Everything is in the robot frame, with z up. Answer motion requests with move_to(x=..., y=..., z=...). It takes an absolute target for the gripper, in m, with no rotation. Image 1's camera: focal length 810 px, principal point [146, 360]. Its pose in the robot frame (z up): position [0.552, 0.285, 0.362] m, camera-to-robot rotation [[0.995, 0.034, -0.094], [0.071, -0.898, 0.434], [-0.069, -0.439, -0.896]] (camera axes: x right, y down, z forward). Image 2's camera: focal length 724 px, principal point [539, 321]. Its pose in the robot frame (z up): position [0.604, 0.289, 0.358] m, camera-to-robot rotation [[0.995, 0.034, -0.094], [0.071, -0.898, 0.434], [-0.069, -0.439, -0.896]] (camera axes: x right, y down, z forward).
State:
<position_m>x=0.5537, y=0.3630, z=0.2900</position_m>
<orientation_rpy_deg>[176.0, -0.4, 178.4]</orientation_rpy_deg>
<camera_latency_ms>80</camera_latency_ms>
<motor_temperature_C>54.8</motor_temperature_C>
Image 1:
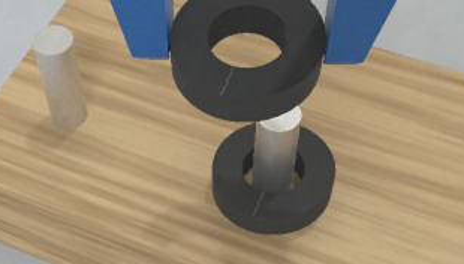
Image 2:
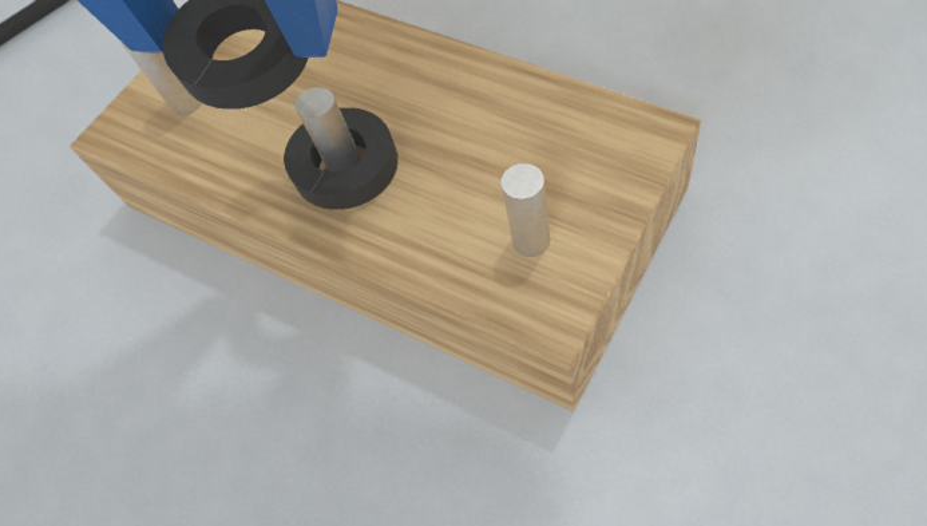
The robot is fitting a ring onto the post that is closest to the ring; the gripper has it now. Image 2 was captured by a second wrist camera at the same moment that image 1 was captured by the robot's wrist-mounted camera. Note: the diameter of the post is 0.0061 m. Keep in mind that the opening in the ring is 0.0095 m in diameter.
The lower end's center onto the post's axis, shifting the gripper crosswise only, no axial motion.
move_to(x=0.5587, y=0.3657, z=0.2900)
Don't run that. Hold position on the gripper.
move_to(x=0.5537, y=0.3630, z=0.2900)
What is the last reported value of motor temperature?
54.8 C
